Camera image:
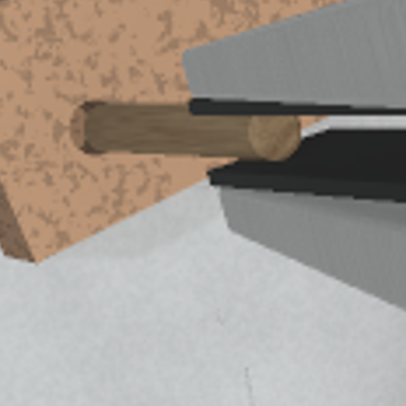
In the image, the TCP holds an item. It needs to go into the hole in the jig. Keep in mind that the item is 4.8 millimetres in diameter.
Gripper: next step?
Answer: It's lined up and straight, so guide it straight in.
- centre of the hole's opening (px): [95, 127]
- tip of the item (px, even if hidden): [103, 127]
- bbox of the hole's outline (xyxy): [69, 99, 121, 155]
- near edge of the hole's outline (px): [69, 127]
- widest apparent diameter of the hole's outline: 56 px
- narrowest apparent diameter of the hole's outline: 52 px
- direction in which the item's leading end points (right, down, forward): [-0.41, -0.04, 0.91]
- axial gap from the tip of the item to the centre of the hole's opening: 2.3 mm
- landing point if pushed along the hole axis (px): [95, 127]
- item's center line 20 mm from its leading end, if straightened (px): [182, 129]
